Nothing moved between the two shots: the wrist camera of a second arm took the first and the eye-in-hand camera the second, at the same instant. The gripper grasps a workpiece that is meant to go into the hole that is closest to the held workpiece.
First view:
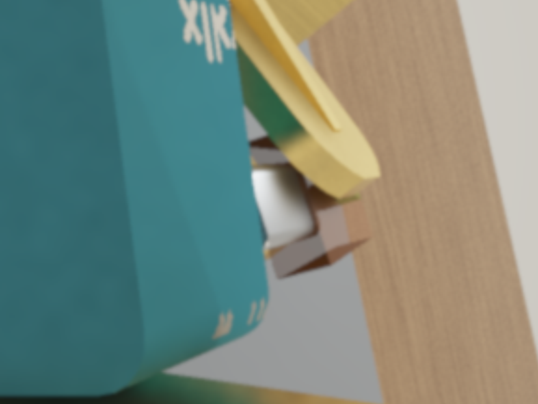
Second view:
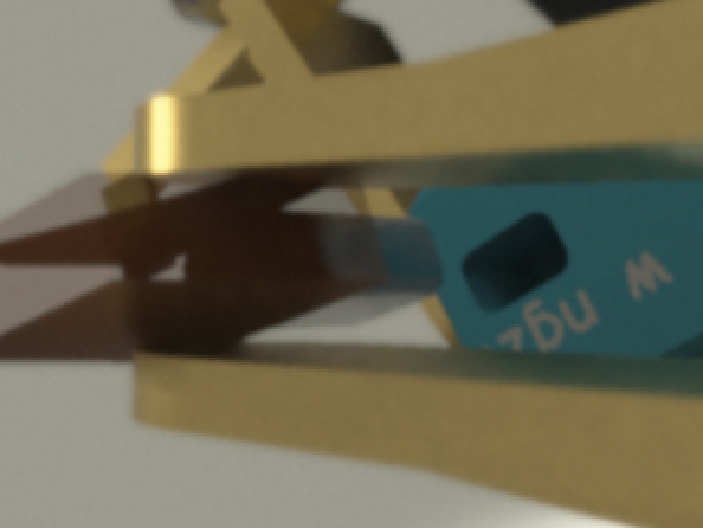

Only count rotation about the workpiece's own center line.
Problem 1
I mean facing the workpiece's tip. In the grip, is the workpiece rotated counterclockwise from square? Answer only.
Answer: no
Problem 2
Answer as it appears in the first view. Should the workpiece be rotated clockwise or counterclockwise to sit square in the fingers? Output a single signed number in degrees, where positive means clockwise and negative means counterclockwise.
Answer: -20.0
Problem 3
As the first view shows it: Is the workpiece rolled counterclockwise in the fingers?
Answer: no
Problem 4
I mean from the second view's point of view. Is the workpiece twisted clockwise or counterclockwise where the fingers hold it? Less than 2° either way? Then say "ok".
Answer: counterclockwise
